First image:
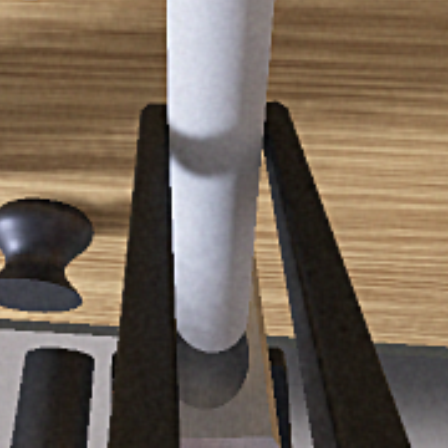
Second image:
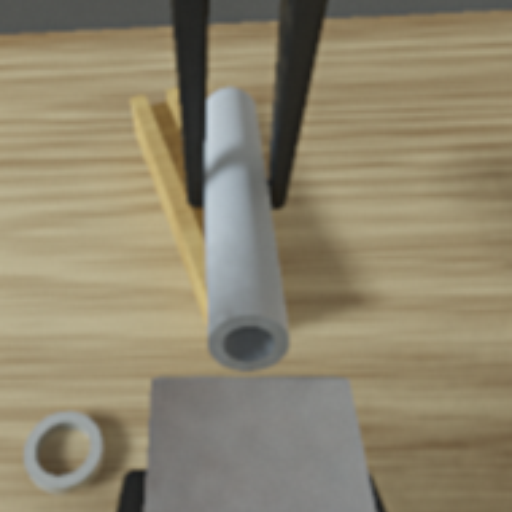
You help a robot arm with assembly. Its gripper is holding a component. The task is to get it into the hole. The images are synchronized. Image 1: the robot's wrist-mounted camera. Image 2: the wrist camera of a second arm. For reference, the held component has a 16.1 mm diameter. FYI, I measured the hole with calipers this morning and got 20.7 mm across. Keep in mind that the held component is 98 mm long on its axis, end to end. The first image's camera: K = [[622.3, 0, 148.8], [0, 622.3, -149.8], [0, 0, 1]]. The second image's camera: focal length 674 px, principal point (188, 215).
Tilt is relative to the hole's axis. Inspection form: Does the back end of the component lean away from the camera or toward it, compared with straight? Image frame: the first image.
The back end leans 7° away from the camera.

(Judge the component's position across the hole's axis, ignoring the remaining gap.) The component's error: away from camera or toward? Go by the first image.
Away from the camera.

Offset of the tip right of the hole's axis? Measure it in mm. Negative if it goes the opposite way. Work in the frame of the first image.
1.1
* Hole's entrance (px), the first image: (202, 349)
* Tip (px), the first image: (209, 307)
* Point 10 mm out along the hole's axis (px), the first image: (203, 331)
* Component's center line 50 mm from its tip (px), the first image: (215, 144)
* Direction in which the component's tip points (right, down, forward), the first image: [0.02, 0.89, 0.45]
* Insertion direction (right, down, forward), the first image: [0.04, 0.83, 0.55]
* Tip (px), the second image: (248, 344)
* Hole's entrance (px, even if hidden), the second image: (248, 423)
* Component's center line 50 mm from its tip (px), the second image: (237, 198)
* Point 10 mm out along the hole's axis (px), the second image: (244, 374)
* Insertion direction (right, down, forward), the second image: [0.00, 0.69, -0.73]
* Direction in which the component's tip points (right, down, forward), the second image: [-0.01, 0.59, -0.81]
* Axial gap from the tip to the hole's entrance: 17.9 mm
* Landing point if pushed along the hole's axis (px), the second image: (255, 427)
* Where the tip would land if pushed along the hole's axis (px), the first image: (208, 341)
